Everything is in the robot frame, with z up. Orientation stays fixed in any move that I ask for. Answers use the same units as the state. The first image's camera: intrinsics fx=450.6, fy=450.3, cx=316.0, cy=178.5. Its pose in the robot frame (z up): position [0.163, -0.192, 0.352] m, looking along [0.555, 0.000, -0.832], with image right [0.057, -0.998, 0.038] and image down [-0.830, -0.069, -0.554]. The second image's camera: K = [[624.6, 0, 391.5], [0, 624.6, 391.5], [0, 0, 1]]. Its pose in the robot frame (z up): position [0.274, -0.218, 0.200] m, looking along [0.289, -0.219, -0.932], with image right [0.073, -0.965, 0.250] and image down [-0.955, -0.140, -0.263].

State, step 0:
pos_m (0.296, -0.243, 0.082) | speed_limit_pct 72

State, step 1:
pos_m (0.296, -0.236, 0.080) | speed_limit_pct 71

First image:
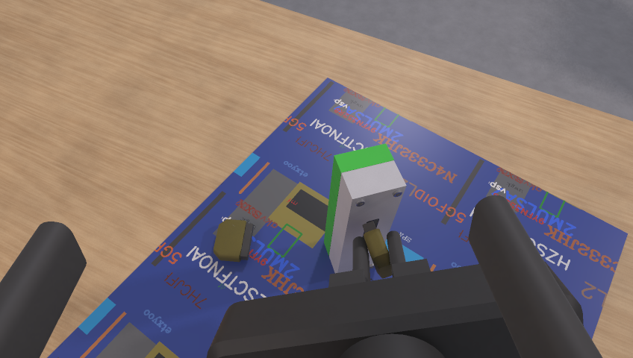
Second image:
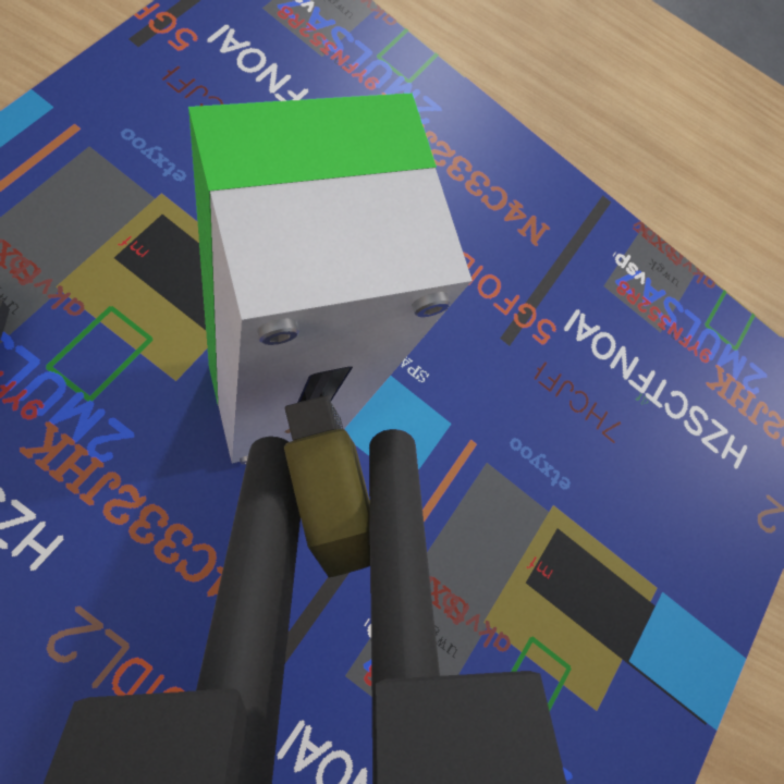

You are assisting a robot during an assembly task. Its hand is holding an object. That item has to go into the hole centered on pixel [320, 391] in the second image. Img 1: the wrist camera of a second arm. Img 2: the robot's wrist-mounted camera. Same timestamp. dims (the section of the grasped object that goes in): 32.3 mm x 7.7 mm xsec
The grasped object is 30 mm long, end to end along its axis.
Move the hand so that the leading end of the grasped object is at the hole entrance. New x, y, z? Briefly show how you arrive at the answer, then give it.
Now at (0.296, -0.236, 0.080)
Move by (0.010, -0.003, -0.019)
x: 0.296 + 0.010 = 0.306
y: -0.236 - 0.003 = -0.239
z: 0.080 - 0.019 = 0.061
So: (0.306, -0.239, 0.061)
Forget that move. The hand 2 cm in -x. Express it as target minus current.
(-0.020, 0.000, 0.000)
